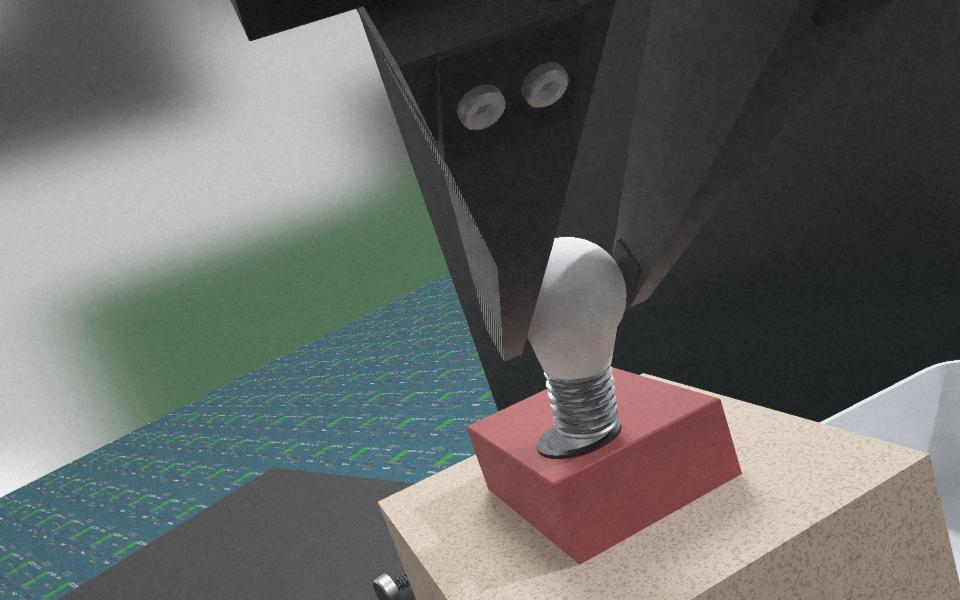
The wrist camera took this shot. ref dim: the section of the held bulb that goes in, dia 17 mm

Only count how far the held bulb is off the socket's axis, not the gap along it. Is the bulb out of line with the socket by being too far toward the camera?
Yes
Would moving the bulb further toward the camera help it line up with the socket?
No
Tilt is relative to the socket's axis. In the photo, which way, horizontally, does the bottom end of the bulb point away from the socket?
Left
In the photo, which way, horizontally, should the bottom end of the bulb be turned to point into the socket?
Right
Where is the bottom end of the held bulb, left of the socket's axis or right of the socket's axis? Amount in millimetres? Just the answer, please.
2.9 mm right
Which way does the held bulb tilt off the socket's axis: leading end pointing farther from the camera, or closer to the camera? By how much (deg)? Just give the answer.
8° farther
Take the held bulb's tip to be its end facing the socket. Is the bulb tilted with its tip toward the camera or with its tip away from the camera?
It's tilted 8° with its tip away from the camera.
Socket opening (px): (577, 433)
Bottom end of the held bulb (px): (586, 423)
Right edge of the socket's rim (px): (611, 423)
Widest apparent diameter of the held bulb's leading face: 60 px
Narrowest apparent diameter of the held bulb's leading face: 30 px
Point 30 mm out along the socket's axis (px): (542, 327)
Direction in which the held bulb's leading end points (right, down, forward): [0.18, 0.93, 0.33]
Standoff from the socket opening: 3.8 mm
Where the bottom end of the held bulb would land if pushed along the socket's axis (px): (590, 436)
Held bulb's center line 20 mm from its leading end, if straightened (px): (562, 351)
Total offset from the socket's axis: 5.2 mm
